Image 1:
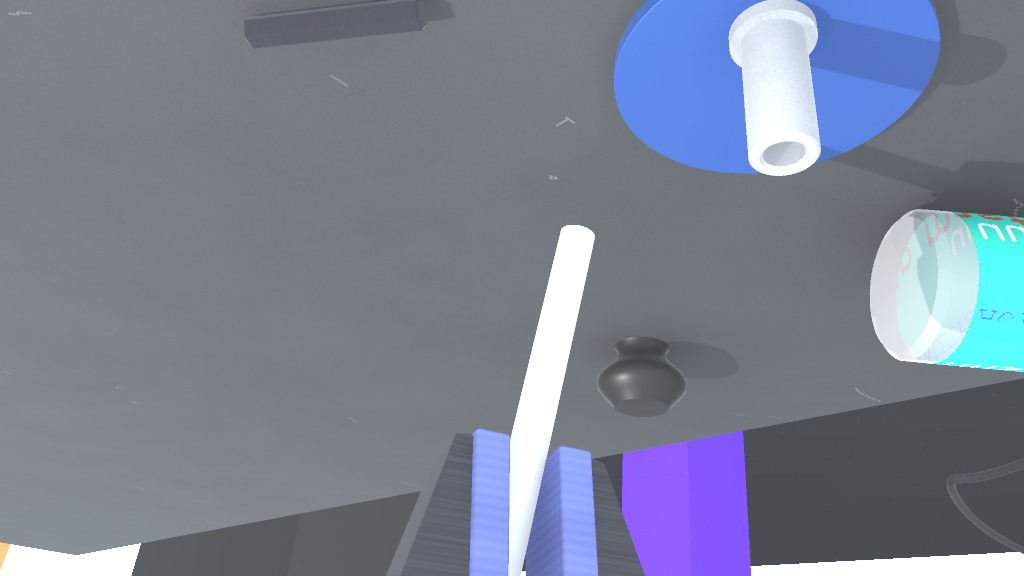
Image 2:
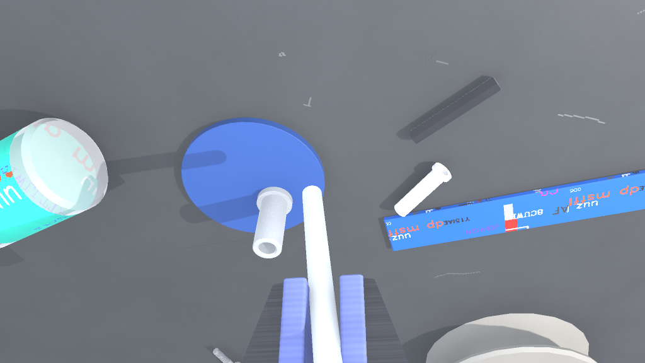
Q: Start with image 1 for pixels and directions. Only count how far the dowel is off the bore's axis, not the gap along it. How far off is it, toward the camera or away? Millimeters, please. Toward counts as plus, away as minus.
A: -14.2 mm
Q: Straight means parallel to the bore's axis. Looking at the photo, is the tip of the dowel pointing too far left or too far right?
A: It's pointing too far right.
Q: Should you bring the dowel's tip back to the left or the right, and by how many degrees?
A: The left, 9°
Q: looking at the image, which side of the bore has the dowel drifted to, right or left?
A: left
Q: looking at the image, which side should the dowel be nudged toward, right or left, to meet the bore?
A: right
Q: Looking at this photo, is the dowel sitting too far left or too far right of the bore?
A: It's sitting too far left.
